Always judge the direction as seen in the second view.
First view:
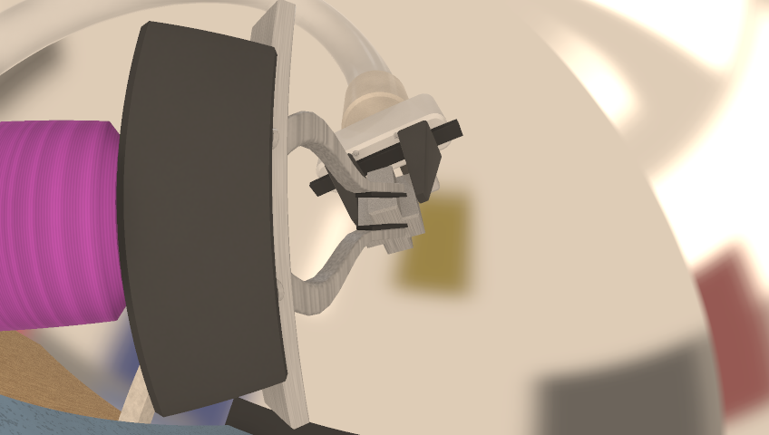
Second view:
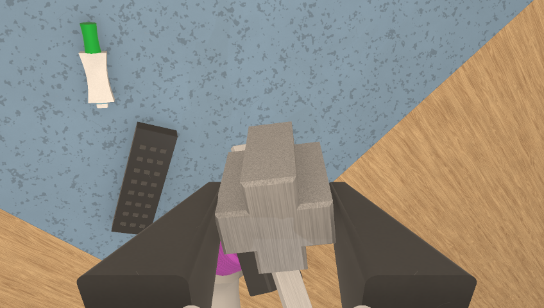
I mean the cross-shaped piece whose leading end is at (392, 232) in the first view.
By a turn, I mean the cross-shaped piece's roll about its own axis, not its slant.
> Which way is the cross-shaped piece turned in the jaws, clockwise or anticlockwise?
anticlockwise
